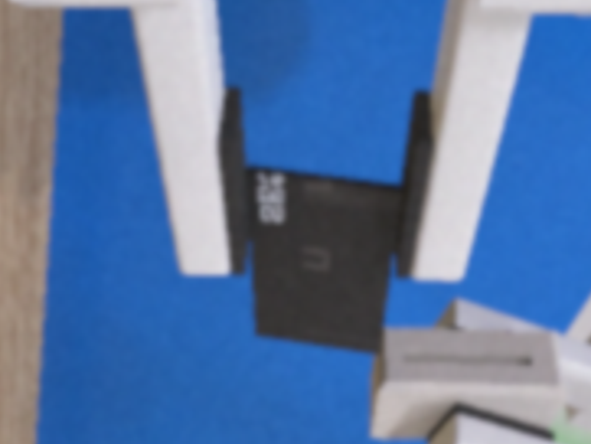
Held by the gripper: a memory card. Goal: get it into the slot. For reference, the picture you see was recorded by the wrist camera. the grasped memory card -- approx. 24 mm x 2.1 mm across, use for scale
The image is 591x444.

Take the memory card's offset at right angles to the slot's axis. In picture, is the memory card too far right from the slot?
No
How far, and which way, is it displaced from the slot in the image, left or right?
28.5 mm left
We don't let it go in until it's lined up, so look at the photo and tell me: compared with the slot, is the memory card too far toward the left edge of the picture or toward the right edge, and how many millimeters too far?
Toward the left edge, 28.5 mm
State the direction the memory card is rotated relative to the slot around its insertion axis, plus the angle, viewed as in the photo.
clockwise, 10°
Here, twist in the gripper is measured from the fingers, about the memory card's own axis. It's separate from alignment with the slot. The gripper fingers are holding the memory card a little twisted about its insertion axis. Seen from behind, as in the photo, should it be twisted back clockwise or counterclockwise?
Counterclockwise
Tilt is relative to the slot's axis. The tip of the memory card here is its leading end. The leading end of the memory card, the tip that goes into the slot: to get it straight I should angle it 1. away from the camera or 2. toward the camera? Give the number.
1
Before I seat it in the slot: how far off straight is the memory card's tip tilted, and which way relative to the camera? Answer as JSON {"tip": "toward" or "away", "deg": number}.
{"tip": "toward", "deg": 4}
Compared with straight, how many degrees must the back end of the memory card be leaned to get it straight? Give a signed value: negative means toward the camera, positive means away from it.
-4°
